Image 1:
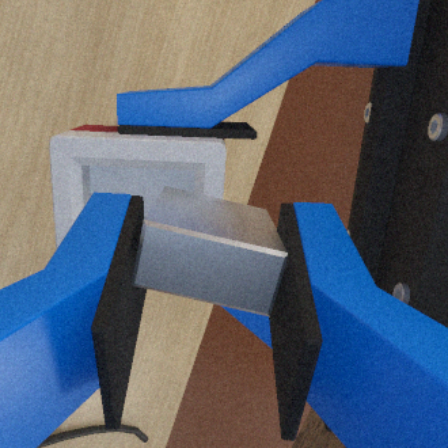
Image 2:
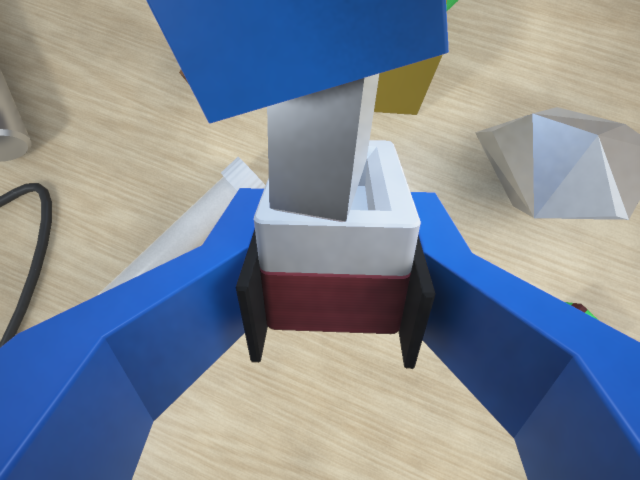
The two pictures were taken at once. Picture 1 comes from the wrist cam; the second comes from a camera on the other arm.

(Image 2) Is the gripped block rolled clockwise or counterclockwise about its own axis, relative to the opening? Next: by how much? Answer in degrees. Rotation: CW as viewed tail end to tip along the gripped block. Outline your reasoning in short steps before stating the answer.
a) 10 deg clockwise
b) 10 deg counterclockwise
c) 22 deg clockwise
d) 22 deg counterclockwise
Across its tip, its midline runs from (296, 178) to (353, 188)
Matched to the opening, that would run from (295, 181) to (354, 185)
So it's rolled about 10° clockwise
Answer: a

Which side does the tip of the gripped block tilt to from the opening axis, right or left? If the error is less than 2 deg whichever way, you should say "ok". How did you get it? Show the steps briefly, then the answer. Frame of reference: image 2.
Tip at (324, 183)
10 mm back along its center line: (330, 110)
If it were straight, that would be at (325, 110)
The difference has a component of 4.9 px right
At about 8.01 px/mm, that's 4.9 / 8.01 = 0.6 mm
Its tail end leans asin(0.6 / 10) = 3° that way, so its tip points left
Answer: left

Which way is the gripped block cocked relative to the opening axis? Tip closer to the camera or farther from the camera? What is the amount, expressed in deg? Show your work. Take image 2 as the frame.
If it were straight, the gripped block would be seen about 64° from end-on
It's seen about 64° from end-on
Its tail end leans 64 - 64 = 0°
Answer: 0 deg

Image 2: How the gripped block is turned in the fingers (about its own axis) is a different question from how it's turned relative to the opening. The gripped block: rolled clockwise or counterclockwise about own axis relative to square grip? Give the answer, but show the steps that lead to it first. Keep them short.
Across its tip, its midline runs from (296, 178) to (353, 188)
Square in the fingers, that would run from (295, 181) to (354, 185)
So it's rolled about 10° clockwise
Answer: clockwise

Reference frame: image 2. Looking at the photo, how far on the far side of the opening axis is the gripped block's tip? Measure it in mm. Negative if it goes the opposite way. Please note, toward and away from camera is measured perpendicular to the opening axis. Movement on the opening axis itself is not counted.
-15.0

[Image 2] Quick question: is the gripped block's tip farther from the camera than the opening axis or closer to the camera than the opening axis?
closer
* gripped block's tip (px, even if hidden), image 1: (210, 220)
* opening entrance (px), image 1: (136, 201)
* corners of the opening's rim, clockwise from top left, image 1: (79, 167), (194, 172), (192, 234), (81, 228)
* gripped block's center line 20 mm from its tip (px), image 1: (209, 248)
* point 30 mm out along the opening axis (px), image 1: (105, 250)
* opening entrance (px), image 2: (337, 172)
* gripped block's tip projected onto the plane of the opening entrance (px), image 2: (324, 214)
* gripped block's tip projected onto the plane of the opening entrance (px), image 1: (210, 213)
